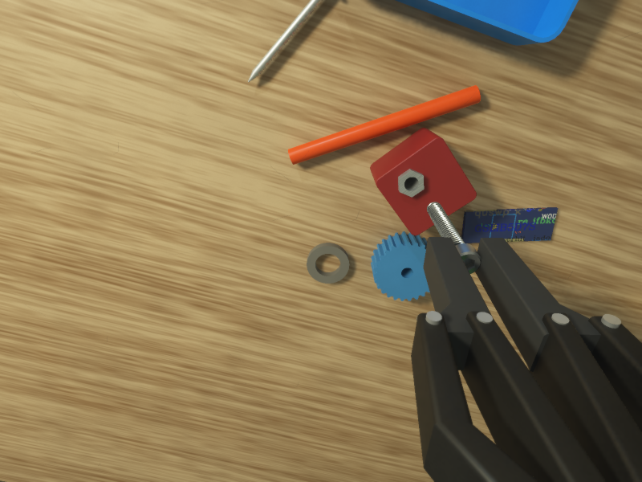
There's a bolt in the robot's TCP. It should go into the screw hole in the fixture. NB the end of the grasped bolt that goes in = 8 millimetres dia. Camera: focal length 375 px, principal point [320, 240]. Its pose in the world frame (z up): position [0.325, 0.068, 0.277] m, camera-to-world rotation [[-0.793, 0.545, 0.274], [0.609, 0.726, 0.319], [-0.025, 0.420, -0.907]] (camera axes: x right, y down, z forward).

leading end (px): [433, 208]
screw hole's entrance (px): [411, 184]
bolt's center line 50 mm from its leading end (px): [464, 260]
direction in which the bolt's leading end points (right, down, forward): [-0.01, -0.52, 0.85]
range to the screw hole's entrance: 24.6 cm
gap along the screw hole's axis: 37 mm
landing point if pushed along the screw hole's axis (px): [419, 188]
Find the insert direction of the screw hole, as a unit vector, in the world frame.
[0.00, 0.00, -1.00]
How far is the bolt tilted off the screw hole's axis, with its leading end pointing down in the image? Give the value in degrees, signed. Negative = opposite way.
-7
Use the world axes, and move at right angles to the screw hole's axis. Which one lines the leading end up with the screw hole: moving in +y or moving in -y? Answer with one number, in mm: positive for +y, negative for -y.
-5
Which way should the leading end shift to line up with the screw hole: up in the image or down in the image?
up
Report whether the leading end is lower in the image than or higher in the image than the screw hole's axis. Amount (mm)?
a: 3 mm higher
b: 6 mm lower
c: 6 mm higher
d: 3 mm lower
d
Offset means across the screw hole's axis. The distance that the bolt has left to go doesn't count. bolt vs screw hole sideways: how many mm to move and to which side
5 mm, left
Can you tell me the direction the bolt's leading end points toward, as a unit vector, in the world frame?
[-0.05, -0.12, -0.99]
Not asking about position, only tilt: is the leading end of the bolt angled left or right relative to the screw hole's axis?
left
